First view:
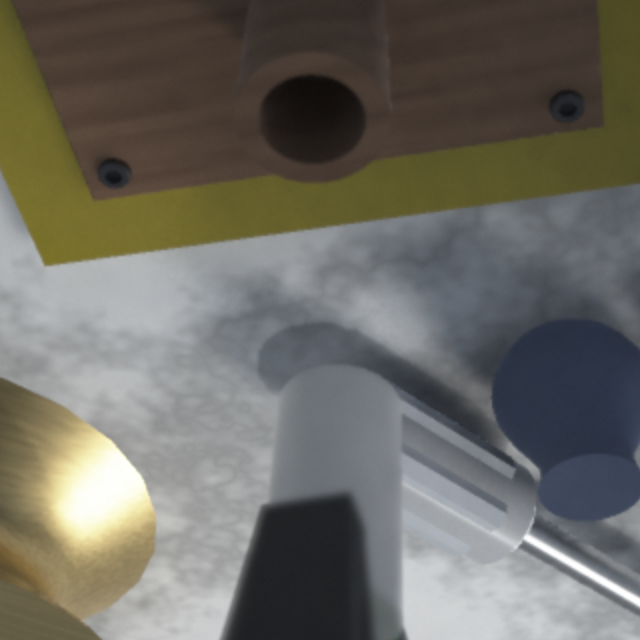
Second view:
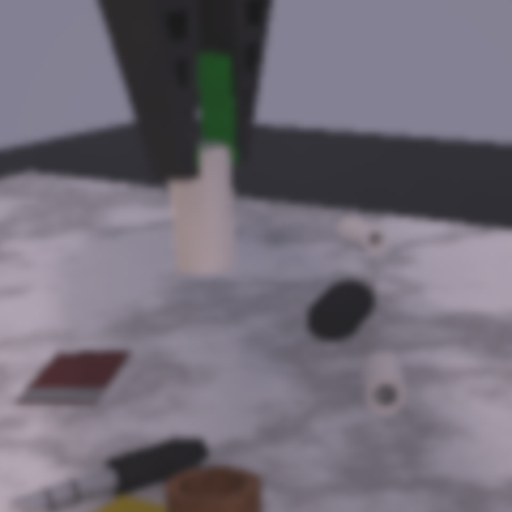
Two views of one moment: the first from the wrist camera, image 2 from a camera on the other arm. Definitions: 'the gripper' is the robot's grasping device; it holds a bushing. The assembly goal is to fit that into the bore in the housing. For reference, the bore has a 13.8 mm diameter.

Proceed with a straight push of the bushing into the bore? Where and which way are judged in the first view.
No. Move the bushing 3.9 mm left and 1.4 mm to the near side. Then push it straight in.
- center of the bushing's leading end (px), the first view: [339, 408]
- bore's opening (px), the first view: [312, 120]
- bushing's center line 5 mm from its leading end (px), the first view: [337, 447]
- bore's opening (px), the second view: [212, 484]
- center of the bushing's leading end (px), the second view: [206, 266]
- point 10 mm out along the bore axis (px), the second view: [209, 438]
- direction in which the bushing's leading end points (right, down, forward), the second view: [0.06, 0.98, 0.19]
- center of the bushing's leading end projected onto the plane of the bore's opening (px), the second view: [220, 491]
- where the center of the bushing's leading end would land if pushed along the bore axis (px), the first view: [342, 130]
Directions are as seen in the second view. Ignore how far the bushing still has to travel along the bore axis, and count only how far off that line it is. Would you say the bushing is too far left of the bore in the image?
No
